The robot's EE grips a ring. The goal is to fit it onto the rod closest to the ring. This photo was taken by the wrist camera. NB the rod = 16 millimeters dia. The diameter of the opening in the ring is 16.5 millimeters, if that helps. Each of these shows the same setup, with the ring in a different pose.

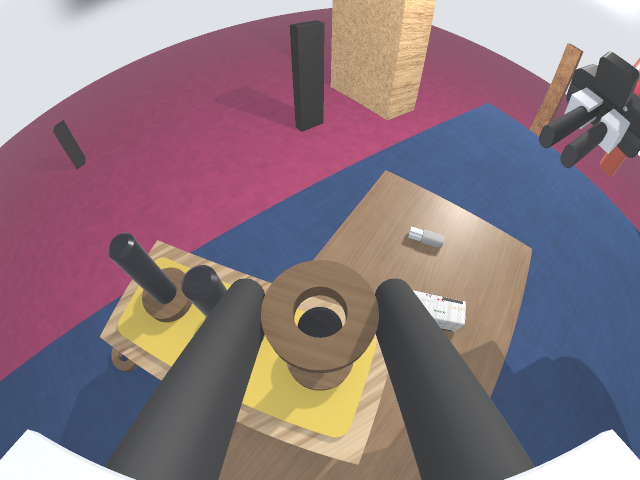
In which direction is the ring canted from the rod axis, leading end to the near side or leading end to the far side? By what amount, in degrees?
0°
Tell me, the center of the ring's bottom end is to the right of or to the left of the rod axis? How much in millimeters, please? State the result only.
0 mm

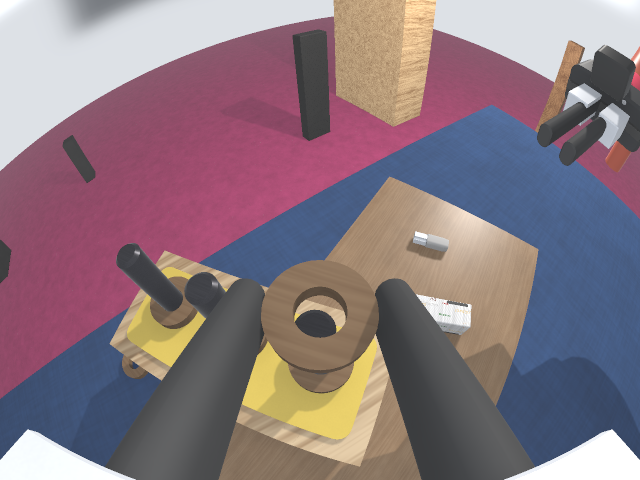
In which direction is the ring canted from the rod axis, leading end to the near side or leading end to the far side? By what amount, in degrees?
2° to the far side
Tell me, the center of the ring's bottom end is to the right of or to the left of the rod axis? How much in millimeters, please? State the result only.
3 mm right

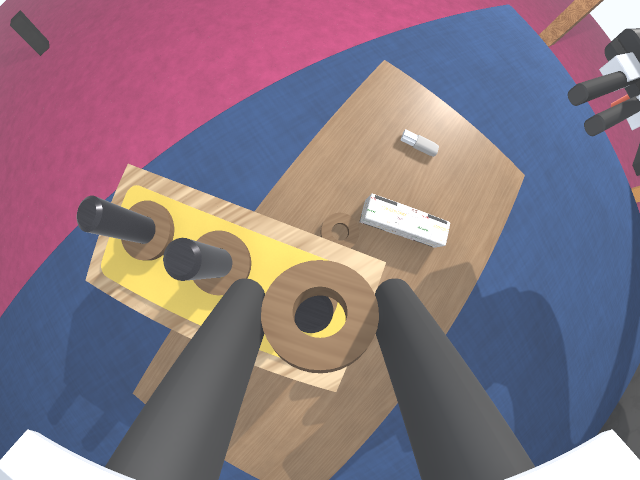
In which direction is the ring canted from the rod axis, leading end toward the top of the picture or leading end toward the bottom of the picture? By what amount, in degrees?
28° down
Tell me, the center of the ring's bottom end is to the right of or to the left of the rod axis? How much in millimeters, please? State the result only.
2 mm right
